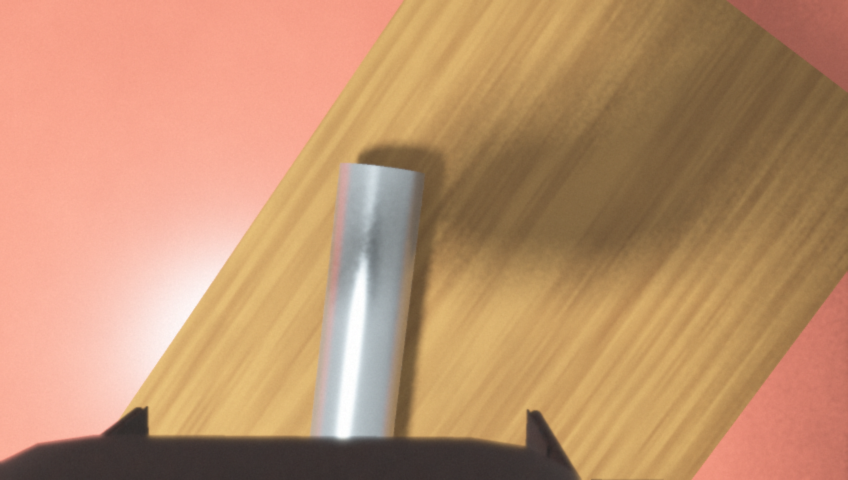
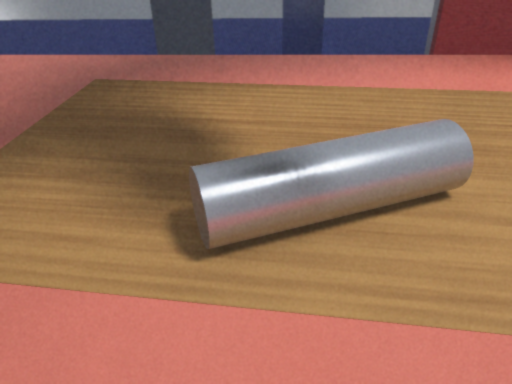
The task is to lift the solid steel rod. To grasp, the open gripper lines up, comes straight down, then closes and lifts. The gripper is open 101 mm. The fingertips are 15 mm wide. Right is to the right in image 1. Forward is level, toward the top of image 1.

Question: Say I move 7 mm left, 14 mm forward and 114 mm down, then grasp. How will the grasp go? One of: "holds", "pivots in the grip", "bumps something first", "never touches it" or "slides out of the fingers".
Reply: holds

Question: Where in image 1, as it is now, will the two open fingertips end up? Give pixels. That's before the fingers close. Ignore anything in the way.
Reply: [247, 301] and [462, 304]
